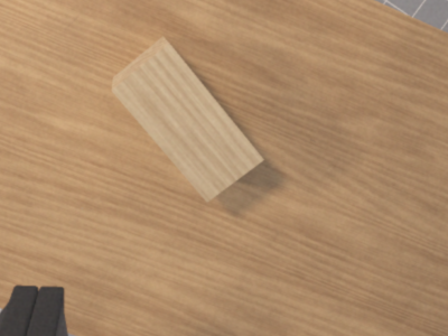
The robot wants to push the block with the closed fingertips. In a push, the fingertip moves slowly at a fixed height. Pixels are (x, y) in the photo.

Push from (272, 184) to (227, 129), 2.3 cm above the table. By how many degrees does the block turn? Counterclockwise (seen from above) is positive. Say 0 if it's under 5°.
10
